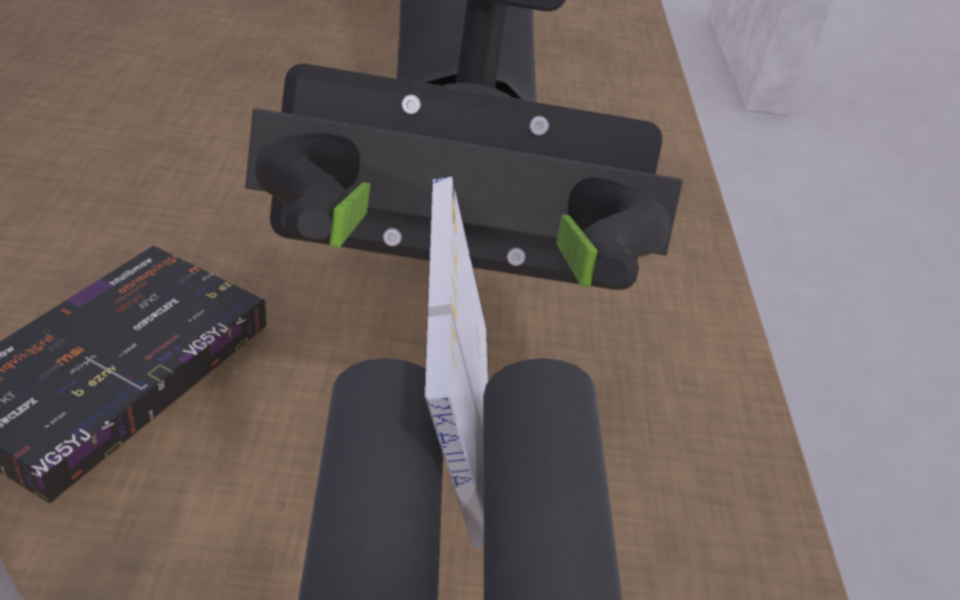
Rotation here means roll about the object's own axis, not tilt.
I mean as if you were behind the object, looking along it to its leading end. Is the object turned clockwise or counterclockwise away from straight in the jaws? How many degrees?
9° counterclockwise
